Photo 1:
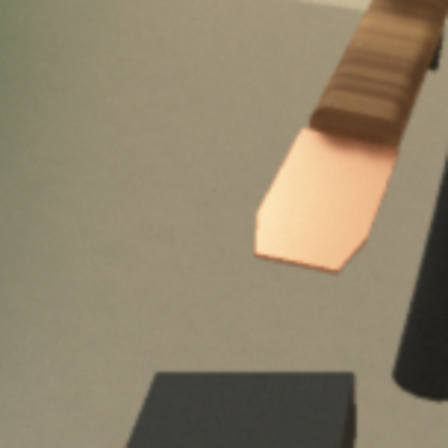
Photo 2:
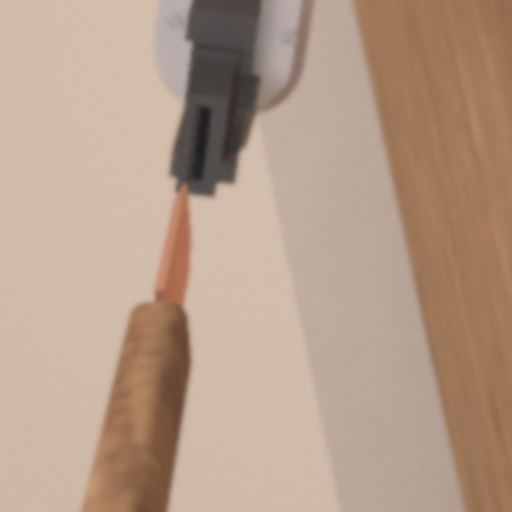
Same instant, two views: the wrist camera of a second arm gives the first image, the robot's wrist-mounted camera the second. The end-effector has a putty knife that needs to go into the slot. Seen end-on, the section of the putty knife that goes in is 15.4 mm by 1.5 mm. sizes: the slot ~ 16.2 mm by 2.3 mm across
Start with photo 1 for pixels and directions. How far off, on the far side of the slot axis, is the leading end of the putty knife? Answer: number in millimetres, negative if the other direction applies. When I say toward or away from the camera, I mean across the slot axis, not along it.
0.1

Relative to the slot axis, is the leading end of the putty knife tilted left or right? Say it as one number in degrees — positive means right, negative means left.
-6

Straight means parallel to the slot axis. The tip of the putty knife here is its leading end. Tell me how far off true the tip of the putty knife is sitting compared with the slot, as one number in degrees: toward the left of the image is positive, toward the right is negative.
6°

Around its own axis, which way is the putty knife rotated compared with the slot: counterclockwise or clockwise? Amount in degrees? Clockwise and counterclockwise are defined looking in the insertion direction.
Counterclockwise, 10°

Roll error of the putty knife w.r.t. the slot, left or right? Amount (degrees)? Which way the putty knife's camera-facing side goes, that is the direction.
Right, 10°

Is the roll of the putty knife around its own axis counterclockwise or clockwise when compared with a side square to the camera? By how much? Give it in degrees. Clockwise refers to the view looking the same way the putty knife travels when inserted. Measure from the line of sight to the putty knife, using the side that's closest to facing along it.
Clockwise, 14°

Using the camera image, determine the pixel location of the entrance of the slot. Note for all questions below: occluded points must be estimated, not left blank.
(257, 402)

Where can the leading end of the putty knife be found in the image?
(296, 263)

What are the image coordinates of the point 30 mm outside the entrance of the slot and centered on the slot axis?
(301, 244)

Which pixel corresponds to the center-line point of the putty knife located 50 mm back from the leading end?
(376, 85)

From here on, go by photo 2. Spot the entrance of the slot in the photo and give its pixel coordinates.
(201, 146)

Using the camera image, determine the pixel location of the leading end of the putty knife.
(187, 210)

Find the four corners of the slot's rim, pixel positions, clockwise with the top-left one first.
(200, 108), (211, 110), (202, 183), (190, 181)

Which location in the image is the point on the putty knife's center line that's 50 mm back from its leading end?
(143, 426)

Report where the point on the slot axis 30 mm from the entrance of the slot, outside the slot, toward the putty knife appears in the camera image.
(184, 222)

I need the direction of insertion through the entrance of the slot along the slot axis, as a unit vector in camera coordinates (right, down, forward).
[-0.06, -0.32, 0.95]

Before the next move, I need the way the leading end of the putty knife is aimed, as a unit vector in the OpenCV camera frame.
[-0.04, -0.41, 0.91]

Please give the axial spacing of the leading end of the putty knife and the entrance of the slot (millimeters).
25.8 mm

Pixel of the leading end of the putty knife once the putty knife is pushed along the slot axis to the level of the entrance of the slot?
(201, 146)

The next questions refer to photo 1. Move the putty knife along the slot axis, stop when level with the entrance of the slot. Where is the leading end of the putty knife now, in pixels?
(257, 402)

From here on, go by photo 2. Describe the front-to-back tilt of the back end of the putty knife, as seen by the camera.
Leaning away from the camera

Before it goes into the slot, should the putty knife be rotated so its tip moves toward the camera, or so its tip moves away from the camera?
It should be rotated so its tip moves away from the camera.
